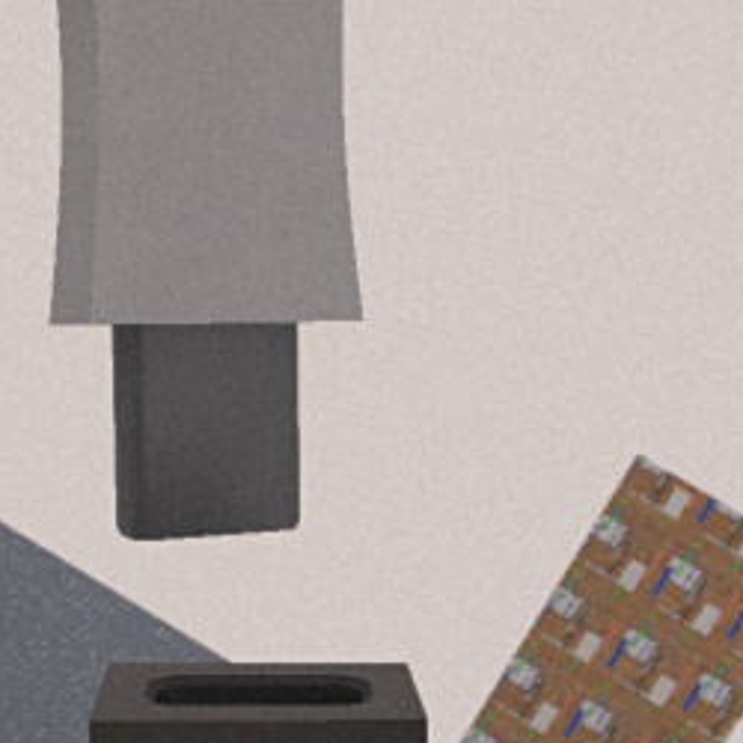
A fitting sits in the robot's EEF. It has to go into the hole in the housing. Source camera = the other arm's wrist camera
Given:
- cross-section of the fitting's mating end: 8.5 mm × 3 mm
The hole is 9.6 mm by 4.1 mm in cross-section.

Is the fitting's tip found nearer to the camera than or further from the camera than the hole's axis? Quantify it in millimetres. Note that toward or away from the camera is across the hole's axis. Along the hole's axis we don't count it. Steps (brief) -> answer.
Leading end at (209, 531), hole at (258, 689)
Gap along the axis ≈ 7.0 mm
Pushed straight in, it lands at (210, 679)
Its miss has a component of 10.5 px further from the camera
Scale that way ≈ 6.12 px/mm
Offset = 10.5 / 6.12 = 1.7 mm
Final answer: 1.7 mm further
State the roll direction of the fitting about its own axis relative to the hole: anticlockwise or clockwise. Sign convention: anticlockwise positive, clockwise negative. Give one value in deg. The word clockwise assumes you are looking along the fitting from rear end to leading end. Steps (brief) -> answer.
Across its leading end, its midline runs from (127, 538) to (288, 525)
Matched to the hole, that would run from (122, 533) to (296, 530)
So it's rolled about 24° anticlockwise
Final answer: 24
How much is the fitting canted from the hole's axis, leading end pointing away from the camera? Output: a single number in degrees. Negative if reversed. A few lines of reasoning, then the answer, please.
Leading end at (209, 531)
20 mm back along its center line: (201, 92)
If it were straight, that would be at (206, 89)
The difference has a component of 2.2 px further from the camera
At about 2.55 px/mm, that's 2.2 / 2.55 = 0.9 mm
Its rear end leans asin(0.9 / 20) = 3° that way, so its leading end points nearer to the camera
Final answer: -3
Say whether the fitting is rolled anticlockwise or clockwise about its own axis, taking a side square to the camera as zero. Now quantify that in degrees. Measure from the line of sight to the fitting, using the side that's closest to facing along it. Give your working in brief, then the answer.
Across its leading end, its midline runs from (127, 538) to (288, 525)
Square to the camera, that would run from (122, 533) to (296, 530)
So it's rolled about 22° anticlockwise
Final answer: 22° anticlockwise
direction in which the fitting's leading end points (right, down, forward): [0.01, 1.00, 0.09]
